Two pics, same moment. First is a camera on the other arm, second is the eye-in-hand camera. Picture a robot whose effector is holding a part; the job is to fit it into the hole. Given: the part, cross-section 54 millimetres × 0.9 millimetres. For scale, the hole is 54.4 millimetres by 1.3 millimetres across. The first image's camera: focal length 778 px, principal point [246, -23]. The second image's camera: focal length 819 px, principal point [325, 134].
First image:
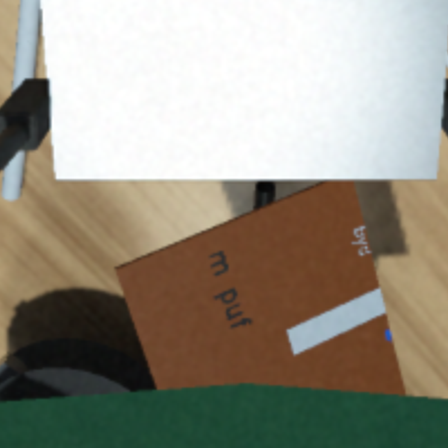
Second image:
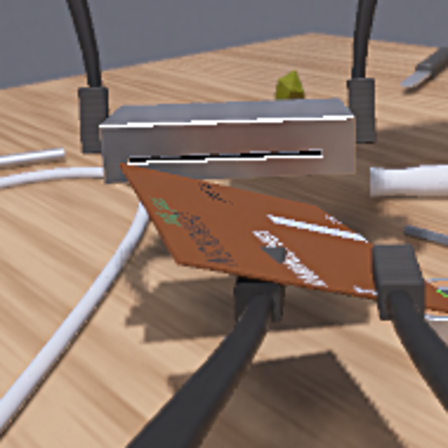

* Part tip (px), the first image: [236, 217]
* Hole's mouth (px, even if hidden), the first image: [241, 154]
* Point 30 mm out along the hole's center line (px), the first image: [241, 279]
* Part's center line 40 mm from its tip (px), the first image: [281, 367]
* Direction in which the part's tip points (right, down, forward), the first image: [-0.25, -0.93, -0.27]
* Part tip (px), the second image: [221, 186]
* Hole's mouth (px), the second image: [226, 156]
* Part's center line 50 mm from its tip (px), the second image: [275, 235]
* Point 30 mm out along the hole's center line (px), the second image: [223, 181]
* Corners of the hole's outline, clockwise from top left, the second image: [132, 158], [318, 150], [318, 155], [132, 162]
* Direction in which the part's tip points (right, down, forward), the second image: [-0.34, -0.14, 0.93]
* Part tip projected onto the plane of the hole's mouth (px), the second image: [223, 171]
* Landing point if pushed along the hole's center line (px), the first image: [236, 143]

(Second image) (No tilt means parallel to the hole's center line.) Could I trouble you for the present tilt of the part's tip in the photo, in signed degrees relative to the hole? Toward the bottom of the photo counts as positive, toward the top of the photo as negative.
+2°

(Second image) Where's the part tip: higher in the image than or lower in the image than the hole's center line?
Lower

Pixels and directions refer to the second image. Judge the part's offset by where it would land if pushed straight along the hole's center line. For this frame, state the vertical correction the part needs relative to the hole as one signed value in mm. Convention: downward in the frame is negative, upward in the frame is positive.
+4 mm

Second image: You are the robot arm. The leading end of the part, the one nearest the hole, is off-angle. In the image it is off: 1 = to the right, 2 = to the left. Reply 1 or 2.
2

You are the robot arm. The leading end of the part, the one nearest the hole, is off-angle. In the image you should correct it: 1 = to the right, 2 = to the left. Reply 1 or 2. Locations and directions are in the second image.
1

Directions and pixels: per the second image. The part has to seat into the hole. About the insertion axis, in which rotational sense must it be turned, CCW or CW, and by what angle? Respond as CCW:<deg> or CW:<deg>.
CCW:18

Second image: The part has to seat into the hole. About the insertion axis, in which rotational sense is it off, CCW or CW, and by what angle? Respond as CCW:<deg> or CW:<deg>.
CW:18

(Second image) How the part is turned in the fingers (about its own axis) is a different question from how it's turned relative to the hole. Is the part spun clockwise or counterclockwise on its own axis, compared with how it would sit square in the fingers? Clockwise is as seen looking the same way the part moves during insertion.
Clockwise

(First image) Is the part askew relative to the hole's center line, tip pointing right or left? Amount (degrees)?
Left, 14°

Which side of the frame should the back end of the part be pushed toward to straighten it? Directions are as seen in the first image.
Left
